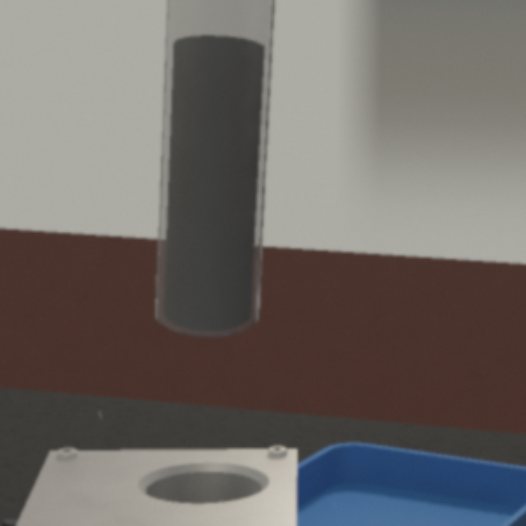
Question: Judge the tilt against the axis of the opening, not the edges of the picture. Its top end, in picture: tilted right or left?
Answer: right
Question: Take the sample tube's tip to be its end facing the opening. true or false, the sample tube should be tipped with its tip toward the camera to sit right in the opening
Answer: true
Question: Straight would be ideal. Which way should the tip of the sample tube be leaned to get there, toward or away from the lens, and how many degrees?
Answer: Toward the lens, 8°
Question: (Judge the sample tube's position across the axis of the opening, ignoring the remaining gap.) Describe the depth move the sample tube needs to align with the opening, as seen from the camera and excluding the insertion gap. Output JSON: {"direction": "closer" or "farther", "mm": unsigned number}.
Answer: {"direction": "closer", "mm": 7.2}
